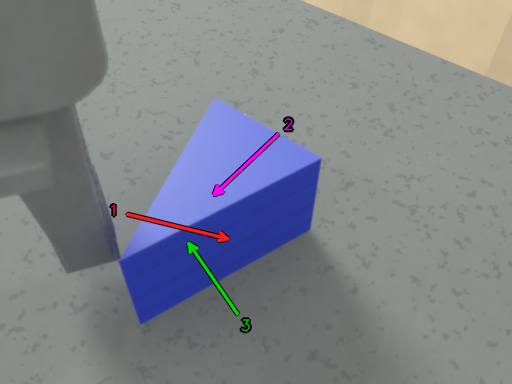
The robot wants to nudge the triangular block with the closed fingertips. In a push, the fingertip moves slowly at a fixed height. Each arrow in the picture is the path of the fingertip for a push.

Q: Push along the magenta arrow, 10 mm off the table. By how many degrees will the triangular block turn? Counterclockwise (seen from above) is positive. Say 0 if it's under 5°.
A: 18
